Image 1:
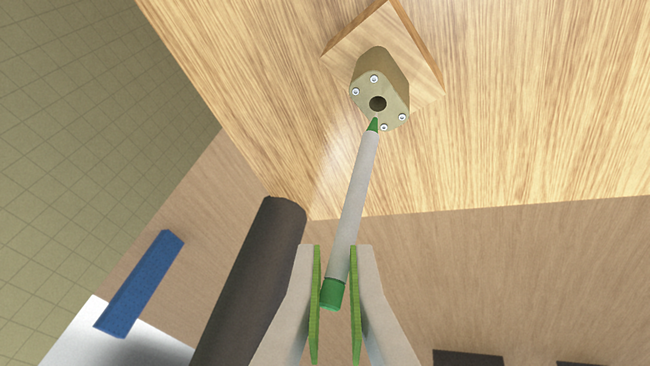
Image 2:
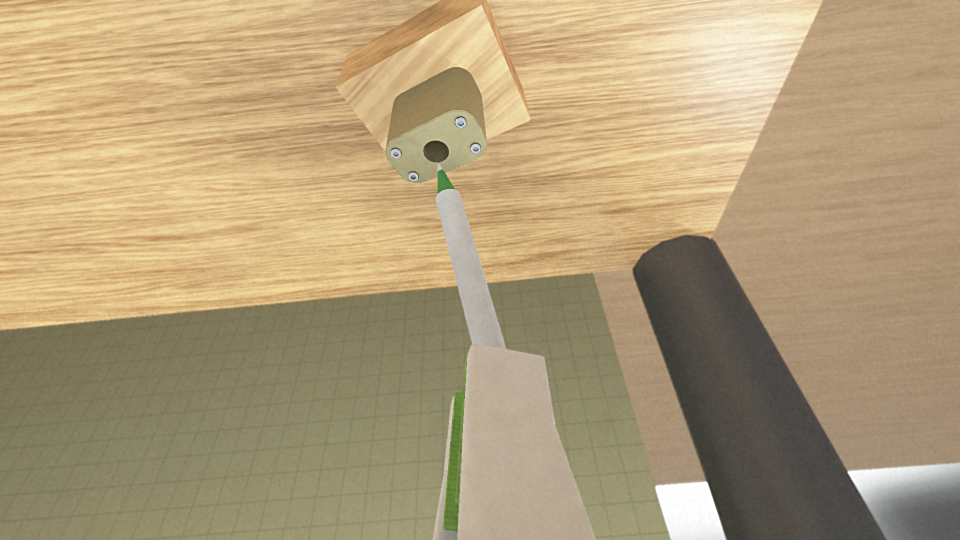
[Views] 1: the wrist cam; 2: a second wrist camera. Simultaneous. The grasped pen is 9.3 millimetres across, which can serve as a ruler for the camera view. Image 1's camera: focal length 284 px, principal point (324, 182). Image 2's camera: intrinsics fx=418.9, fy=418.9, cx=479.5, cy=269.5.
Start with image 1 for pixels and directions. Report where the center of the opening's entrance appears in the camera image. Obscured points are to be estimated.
(377, 104)
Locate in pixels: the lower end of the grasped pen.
(376, 113)
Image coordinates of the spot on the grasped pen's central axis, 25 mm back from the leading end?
(368, 146)
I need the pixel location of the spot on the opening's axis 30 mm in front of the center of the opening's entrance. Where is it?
(373, 133)
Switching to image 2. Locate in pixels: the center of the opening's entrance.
(436, 151)
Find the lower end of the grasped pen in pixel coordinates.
(438, 164)
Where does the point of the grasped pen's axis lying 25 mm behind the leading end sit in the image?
(451, 212)
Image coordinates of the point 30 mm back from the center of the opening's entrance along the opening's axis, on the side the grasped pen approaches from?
(434, 200)
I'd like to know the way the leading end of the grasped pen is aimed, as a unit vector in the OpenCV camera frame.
[-0.24, -0.82, 0.52]
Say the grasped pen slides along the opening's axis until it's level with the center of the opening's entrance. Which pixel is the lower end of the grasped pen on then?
(439, 152)
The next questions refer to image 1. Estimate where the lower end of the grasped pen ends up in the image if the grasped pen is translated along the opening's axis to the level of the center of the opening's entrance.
(377, 105)
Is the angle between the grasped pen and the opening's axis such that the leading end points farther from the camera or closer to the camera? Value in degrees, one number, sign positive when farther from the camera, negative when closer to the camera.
-13
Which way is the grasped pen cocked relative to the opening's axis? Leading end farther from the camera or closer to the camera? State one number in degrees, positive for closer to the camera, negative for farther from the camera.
13
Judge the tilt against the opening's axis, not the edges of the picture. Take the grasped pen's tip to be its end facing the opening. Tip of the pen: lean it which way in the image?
Left
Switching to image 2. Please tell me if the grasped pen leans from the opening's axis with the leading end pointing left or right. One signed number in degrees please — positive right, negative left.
-12
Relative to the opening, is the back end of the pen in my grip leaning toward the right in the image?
Yes
